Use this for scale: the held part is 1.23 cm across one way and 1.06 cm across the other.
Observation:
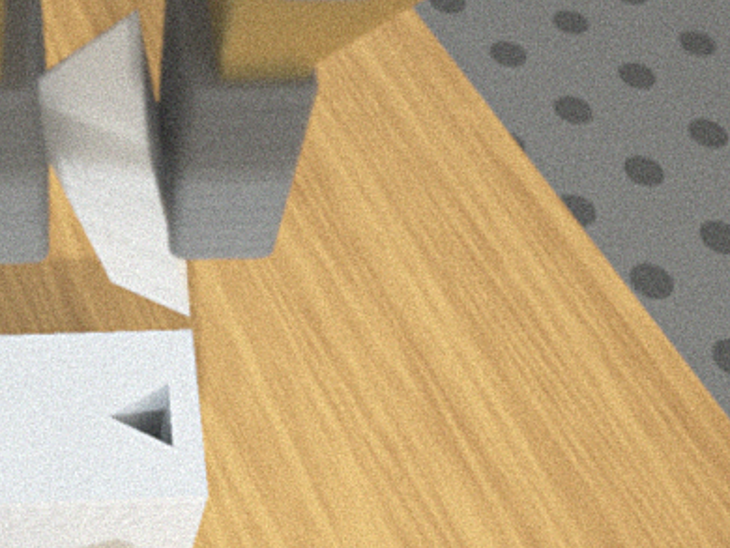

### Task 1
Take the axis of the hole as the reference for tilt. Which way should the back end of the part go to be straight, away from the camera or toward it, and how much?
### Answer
Away from the camera, 18 degrees.
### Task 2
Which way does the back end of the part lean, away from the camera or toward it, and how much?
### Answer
Toward the camera, 18 degrees.
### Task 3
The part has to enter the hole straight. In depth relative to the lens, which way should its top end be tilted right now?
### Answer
Away from the lens
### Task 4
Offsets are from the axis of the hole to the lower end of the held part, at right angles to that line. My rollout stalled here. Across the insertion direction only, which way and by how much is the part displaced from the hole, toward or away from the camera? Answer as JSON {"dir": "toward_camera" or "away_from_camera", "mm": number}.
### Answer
{"dir": "away_from_camera", "mm": 4}
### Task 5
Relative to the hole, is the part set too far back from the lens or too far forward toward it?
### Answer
Too far back from the lens, 4 mm.
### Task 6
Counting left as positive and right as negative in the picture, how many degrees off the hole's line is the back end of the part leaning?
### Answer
7°
